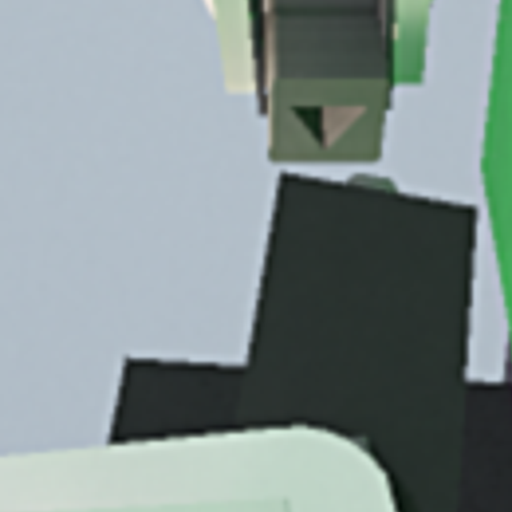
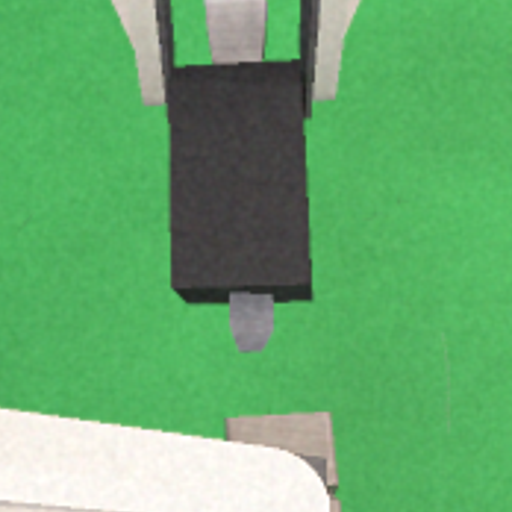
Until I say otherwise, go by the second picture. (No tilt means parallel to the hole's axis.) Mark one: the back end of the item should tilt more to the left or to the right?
left
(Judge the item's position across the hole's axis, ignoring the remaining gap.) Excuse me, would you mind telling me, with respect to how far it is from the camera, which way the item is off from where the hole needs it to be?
Too far from the camera
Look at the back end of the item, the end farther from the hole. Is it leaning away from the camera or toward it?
Toward it
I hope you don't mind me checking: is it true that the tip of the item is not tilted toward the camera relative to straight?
Yes
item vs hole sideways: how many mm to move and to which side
3.1 mm, right
